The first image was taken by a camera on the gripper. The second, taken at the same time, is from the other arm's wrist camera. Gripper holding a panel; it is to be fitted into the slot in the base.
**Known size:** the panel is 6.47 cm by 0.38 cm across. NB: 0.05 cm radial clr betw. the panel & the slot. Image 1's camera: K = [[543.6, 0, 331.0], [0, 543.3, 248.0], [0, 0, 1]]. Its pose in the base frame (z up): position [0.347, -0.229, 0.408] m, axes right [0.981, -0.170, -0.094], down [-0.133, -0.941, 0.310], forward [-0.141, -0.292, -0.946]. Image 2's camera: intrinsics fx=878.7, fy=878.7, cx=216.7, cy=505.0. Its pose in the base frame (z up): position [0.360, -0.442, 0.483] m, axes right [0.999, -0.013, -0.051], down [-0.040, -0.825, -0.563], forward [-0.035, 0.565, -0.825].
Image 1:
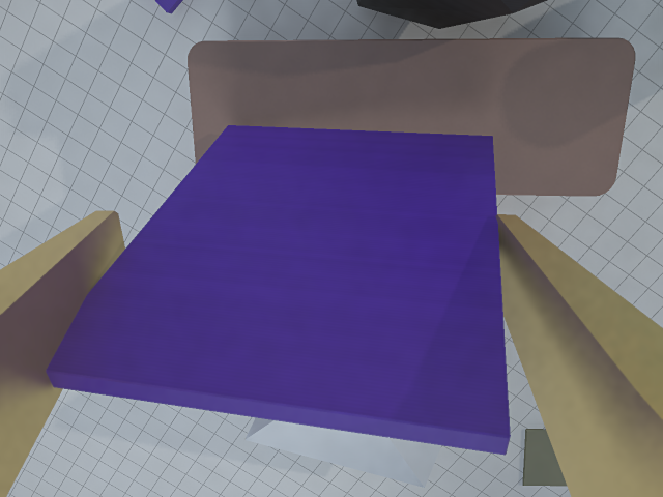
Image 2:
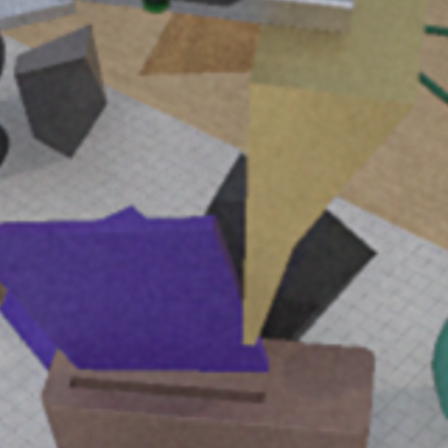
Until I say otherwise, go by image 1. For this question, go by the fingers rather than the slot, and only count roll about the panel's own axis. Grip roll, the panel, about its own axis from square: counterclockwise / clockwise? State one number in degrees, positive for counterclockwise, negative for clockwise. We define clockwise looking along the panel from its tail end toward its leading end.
3.5
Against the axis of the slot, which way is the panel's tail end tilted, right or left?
Left
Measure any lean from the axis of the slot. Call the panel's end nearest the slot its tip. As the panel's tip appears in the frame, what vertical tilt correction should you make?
Tip tilted down
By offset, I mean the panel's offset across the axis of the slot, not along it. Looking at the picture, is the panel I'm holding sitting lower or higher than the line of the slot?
higher
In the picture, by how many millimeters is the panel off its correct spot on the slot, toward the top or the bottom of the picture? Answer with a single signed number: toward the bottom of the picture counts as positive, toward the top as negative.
-4 mm
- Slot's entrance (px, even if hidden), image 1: (349, 150)
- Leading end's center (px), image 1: (354, 137)
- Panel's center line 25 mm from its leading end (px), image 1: (333, 189)
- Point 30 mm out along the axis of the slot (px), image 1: (340, 170)
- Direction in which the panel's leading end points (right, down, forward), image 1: [0.20, -0.60, 0.77]
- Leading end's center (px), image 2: (171, 366)
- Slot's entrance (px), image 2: (166, 389)
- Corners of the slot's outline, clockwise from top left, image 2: (71, 376), (265, 392), (264, 403), (68, 387)
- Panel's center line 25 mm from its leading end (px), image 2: (149, 331)
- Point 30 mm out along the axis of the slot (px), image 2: (156, 323)
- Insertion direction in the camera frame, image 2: [0.05, 0.56, 0.82]
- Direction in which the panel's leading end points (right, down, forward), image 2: [0.21, 0.27, 0.94]
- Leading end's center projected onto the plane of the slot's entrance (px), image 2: (173, 380)
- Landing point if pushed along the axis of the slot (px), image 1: (355, 133)
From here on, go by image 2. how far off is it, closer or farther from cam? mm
farther, 4 mm
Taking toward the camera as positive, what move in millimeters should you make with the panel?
4 mm
